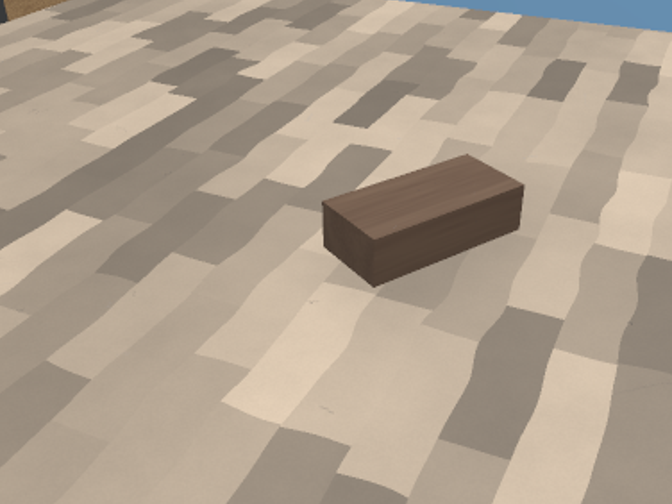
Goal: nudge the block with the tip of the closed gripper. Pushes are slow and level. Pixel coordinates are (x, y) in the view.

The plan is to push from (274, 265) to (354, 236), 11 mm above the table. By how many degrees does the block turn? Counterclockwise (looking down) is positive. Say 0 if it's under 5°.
0
